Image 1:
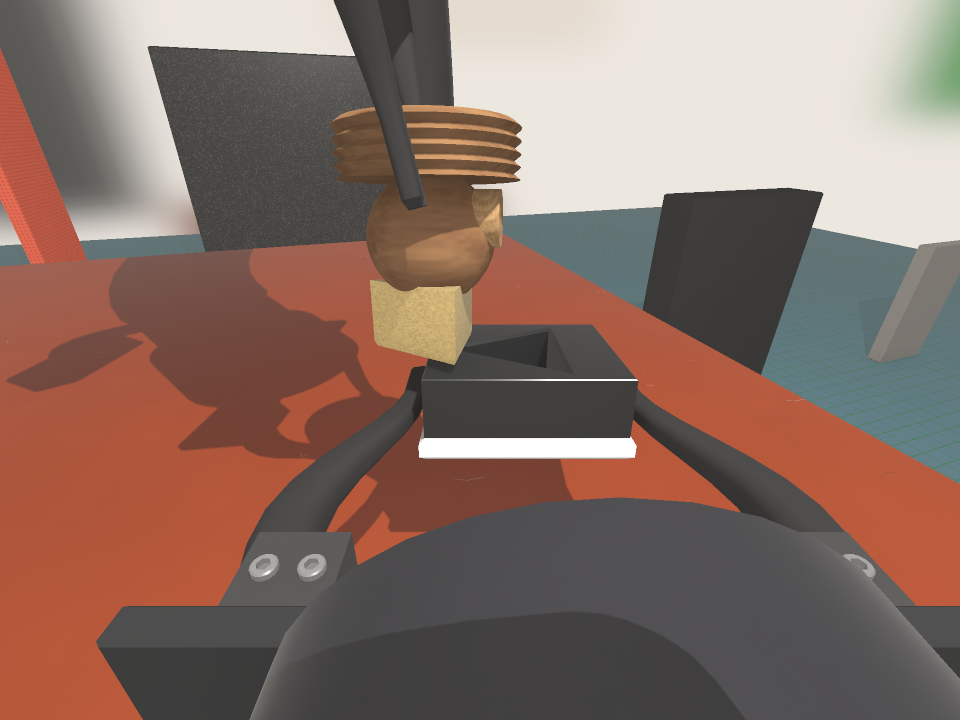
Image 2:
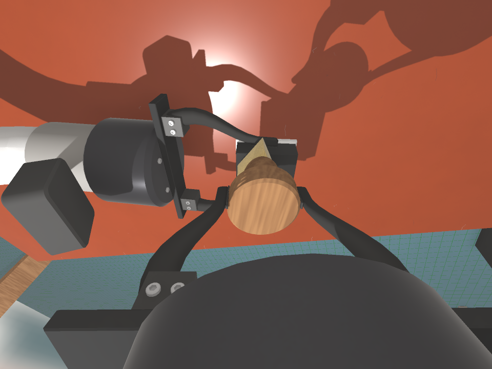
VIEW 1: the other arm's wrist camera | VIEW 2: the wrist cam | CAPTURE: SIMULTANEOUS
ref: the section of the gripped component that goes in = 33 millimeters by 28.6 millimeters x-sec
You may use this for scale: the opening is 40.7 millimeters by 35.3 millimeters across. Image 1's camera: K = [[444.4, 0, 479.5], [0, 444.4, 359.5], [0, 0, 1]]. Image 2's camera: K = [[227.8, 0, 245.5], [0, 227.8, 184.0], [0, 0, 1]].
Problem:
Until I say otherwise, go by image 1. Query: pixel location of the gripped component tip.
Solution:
(434, 347)

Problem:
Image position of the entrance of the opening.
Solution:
(521, 347)

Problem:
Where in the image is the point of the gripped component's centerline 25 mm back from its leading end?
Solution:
(431, 265)

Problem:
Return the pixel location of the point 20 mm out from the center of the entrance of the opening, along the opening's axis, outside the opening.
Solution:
(523, 286)

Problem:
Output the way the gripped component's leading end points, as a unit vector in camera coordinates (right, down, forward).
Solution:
[0.00, 0.95, 0.32]

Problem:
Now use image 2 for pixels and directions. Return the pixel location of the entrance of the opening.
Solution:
(264, 181)

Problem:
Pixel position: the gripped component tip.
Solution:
(258, 157)

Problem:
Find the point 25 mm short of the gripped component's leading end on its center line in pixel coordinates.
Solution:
(260, 175)

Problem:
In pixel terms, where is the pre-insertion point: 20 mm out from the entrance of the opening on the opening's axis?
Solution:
(265, 196)

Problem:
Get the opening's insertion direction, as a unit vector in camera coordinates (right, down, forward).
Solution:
[0.04, -0.64, 0.77]

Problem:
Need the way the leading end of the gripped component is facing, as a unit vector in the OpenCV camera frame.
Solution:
[-0.01, -0.64, 0.77]

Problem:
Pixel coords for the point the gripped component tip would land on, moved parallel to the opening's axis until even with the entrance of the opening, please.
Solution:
(258, 155)

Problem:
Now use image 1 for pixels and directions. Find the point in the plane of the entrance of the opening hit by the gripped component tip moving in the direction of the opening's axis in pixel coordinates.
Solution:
(434, 354)

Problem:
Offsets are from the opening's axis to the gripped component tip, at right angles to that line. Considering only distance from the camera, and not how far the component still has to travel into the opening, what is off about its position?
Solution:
It is too close to the camera

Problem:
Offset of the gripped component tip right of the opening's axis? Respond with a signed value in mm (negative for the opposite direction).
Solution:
-27.6

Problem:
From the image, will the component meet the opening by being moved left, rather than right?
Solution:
No

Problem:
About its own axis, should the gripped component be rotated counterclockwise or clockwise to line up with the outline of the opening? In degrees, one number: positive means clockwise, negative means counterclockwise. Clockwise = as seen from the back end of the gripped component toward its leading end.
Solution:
-7

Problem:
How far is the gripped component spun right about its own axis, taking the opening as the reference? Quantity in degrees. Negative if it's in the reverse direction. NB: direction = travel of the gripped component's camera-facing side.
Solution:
-7

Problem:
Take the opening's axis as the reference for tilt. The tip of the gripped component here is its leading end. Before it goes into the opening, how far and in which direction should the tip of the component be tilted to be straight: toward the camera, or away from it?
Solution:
3° away from the camera

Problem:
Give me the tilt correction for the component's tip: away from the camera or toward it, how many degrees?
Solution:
Away from the camera, 3°

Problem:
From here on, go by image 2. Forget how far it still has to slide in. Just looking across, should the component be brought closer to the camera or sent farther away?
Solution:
farther away
